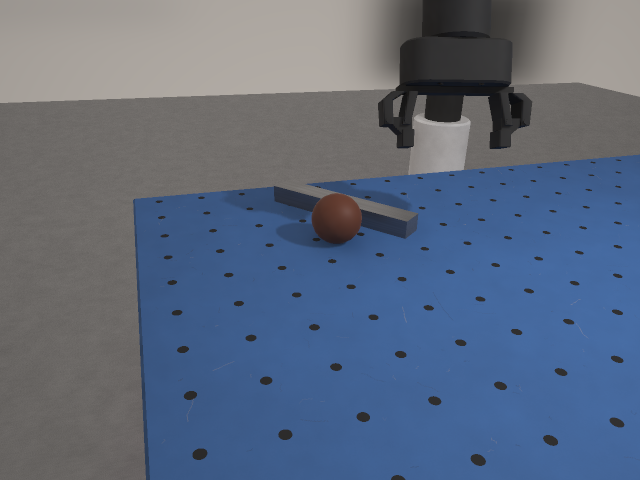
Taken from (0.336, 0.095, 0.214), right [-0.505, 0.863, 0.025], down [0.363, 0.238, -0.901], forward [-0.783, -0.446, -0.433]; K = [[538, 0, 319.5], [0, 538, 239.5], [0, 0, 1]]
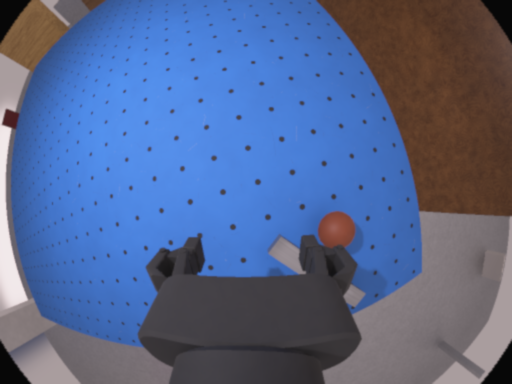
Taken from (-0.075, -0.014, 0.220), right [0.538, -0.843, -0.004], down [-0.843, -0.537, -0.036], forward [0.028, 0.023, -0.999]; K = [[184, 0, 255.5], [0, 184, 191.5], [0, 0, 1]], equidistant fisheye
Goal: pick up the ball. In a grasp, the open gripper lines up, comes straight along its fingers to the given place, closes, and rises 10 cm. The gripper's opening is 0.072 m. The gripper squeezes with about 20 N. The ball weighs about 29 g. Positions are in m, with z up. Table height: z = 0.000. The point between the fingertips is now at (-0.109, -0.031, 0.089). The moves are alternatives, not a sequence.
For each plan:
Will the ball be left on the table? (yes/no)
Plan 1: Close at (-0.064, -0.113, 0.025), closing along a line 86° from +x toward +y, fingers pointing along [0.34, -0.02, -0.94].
no
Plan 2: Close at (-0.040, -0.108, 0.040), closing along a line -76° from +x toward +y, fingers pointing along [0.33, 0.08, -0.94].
yes
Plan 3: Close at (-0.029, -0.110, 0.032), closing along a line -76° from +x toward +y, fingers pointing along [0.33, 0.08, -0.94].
yes
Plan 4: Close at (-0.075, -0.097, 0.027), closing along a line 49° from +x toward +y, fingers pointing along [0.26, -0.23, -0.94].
yes
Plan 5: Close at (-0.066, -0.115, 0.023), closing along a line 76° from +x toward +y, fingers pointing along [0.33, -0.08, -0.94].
no
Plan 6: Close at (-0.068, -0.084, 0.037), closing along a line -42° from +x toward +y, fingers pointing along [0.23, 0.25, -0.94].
yes
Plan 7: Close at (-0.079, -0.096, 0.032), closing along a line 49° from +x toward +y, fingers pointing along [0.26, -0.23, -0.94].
yes
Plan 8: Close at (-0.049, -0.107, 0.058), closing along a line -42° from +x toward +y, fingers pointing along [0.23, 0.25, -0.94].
yes
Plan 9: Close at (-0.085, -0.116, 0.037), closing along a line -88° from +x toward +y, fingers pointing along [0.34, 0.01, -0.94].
yes
